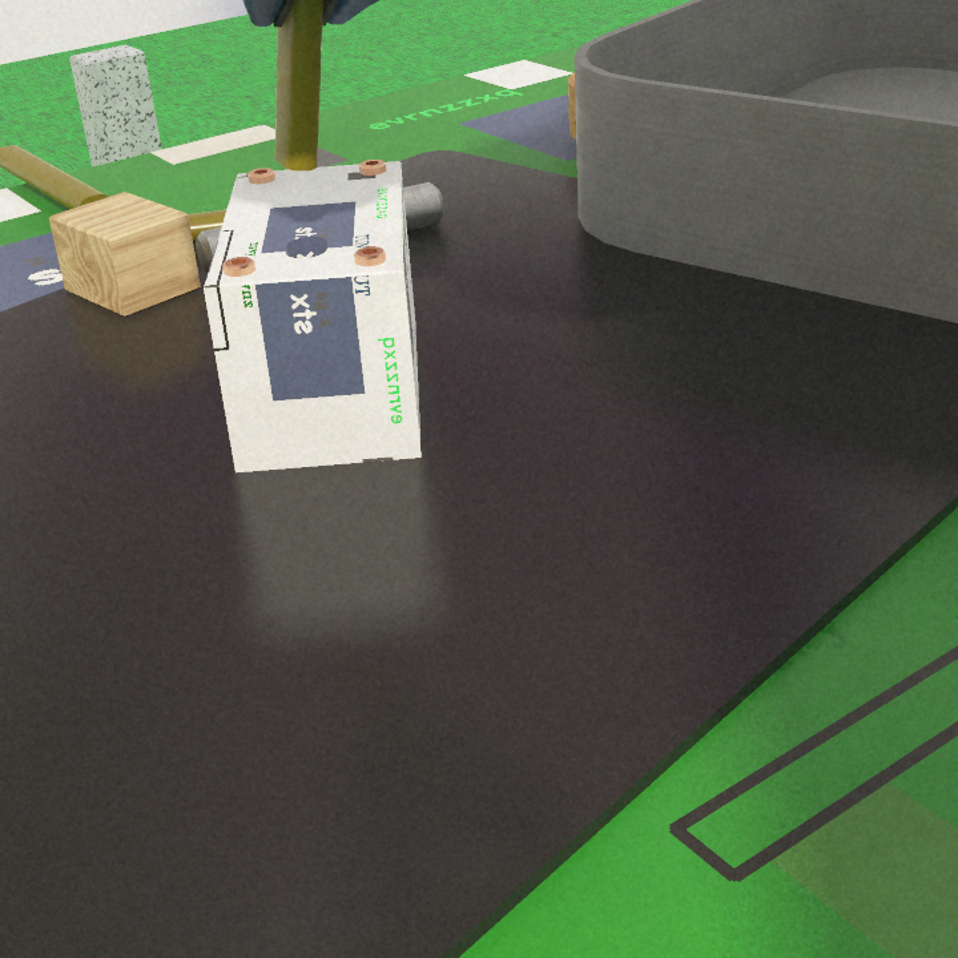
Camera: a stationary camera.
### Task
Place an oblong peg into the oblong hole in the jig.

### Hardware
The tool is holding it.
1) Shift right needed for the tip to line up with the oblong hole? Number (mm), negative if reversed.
-0.1
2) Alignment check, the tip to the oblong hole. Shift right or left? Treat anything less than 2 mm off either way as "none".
none
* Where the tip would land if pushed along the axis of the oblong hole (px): (307, 245)
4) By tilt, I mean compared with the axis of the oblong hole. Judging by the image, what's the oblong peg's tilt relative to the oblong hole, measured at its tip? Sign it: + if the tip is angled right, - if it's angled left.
-9°
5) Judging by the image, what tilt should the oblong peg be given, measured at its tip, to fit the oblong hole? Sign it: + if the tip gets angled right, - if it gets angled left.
9°
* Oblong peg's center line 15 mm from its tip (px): (298, 72)
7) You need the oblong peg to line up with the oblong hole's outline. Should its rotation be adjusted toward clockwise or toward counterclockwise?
It should be adjusted toward clockwise.
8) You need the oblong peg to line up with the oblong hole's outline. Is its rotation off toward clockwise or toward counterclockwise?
It's off toward counterclockwise.
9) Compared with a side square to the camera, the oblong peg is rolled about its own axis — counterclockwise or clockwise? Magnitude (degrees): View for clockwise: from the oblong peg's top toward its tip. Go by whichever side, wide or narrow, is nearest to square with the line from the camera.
21 degrees counterclockwise
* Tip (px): (296, 162)
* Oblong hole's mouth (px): (306, 247)
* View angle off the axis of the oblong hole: 70 degrees
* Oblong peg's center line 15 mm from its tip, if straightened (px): (284, 72)
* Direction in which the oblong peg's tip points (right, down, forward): [-0.10, 0.85, 0.52]
